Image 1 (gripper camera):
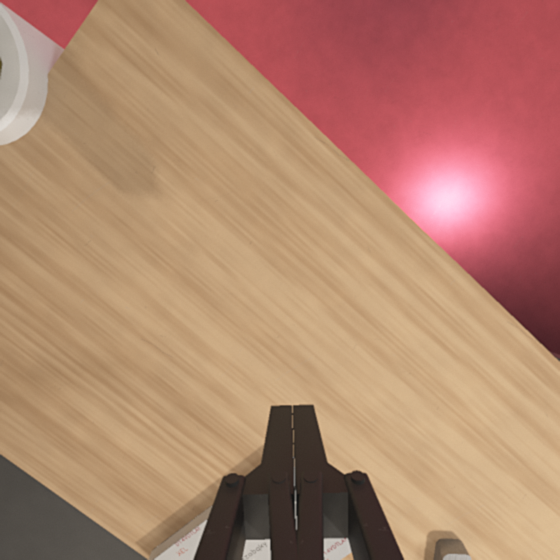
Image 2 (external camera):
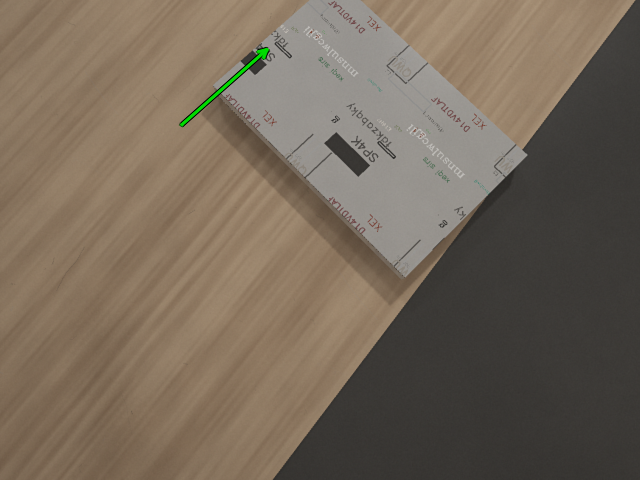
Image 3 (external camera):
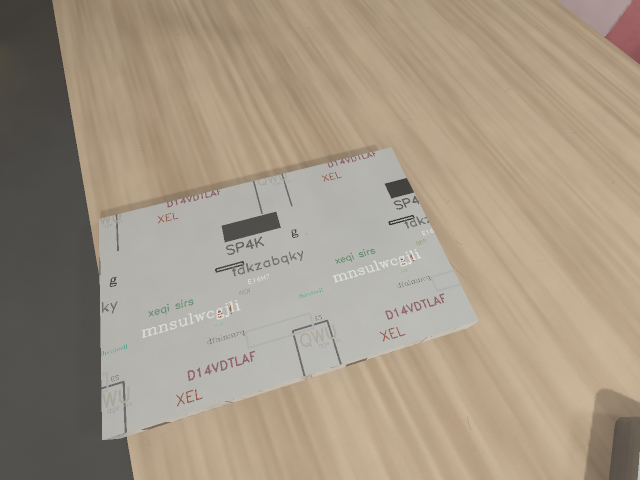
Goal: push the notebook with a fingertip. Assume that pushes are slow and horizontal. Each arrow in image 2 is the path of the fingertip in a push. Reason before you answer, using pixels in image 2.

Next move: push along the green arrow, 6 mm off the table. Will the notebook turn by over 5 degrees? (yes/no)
Center of mass: [367, 124]
Path: [181, 124] to [266, 49]
Looking along the push, its line passes 74 mm left of the center of mass.
Pushing on the left turns it clockwise.
Answer: yes
